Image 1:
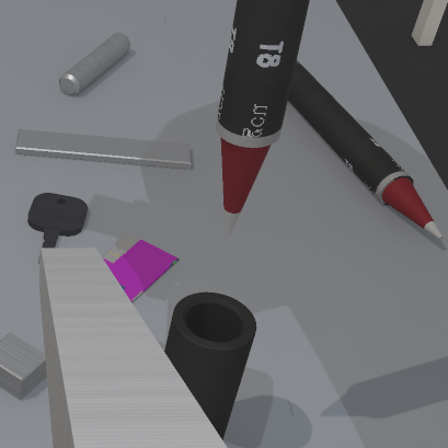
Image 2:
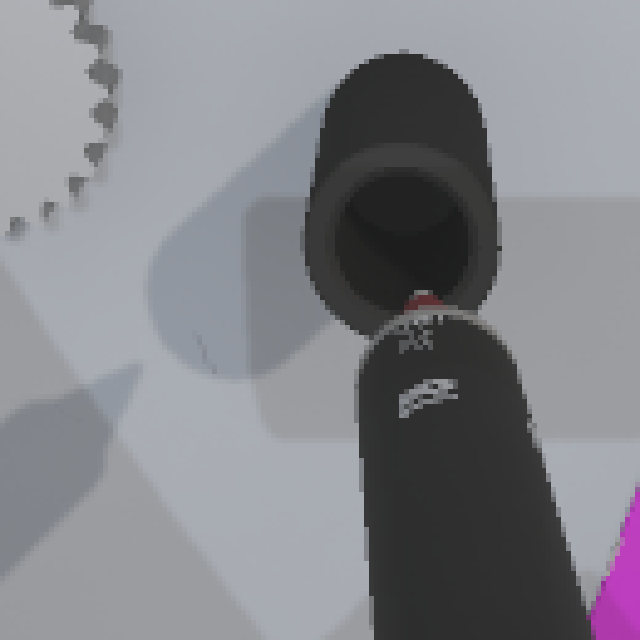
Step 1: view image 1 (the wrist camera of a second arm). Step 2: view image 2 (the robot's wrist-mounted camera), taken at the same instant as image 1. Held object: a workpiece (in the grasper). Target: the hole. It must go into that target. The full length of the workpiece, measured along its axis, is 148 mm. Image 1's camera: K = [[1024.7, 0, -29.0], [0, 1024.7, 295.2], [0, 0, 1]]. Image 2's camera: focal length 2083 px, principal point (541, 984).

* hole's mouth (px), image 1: (214, 319)
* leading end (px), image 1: (228, 232)
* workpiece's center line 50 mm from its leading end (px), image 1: (258, 77)
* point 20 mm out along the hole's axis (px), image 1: (227, 271)
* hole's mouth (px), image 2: (402, 247)
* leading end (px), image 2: (421, 296)
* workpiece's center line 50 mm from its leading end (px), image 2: (447, 441)
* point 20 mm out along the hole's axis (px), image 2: (401, 289)
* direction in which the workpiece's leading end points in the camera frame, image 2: [-0.10, -0.55, 0.83]
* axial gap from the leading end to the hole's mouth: 37 mm
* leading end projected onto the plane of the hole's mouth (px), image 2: (420, 215)
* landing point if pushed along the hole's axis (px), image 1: (204, 325)
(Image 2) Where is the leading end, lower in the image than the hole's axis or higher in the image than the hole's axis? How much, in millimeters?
higher, 4 mm
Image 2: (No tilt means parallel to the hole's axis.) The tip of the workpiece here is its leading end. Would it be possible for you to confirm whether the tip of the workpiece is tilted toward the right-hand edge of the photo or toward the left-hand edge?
It is tilted toward the left-hand edge.
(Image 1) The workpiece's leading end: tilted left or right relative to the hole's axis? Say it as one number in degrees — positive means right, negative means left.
3
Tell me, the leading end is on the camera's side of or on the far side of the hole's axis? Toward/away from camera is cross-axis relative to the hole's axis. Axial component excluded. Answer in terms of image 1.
camera's side
